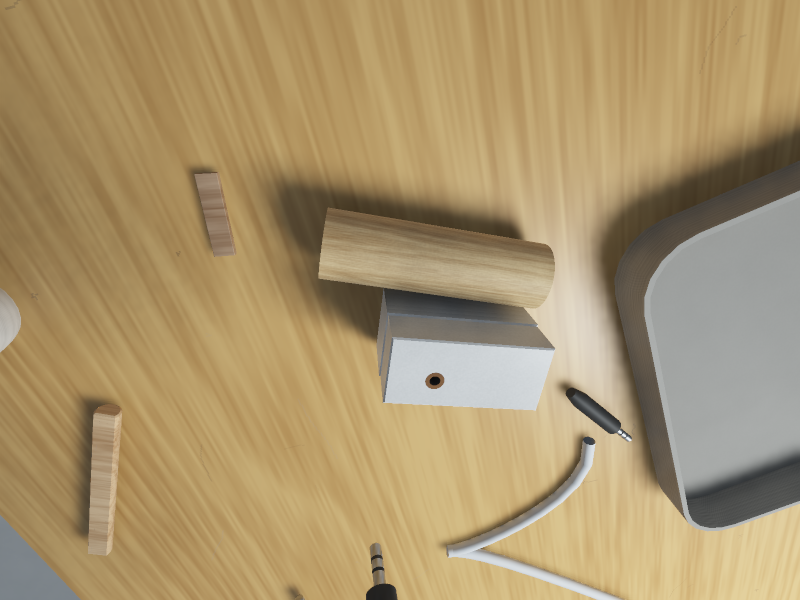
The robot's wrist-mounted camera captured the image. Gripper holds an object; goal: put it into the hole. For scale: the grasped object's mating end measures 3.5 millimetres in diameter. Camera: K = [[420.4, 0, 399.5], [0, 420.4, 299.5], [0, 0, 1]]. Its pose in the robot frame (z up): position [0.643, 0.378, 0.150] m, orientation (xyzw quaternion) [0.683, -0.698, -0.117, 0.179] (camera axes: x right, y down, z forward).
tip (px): (375, 545)
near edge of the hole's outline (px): (434, 376)
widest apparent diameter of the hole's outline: 11 px
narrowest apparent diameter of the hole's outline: 9 px
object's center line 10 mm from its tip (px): (379, 578)
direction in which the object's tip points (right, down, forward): [-0.17, -0.40, 0.90]
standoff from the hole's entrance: 32.9 mm
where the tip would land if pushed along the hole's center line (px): (371, 462)
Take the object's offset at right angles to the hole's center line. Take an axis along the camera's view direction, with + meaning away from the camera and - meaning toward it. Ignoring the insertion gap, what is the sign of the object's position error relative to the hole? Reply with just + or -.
+
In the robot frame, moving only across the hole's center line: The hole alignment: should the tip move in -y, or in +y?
-y
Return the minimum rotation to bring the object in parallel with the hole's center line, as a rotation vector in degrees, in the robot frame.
[-4, 0, 0]
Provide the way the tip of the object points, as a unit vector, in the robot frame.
[0.00, 0.08, -1.00]
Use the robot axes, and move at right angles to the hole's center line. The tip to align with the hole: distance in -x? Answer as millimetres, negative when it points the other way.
-34.7
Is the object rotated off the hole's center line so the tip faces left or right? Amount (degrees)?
4 degrees left
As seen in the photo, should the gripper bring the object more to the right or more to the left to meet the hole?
It should bring it more to the right.
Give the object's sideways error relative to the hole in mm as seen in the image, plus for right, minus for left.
-26.2 mm
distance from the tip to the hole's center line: 41.4 mm
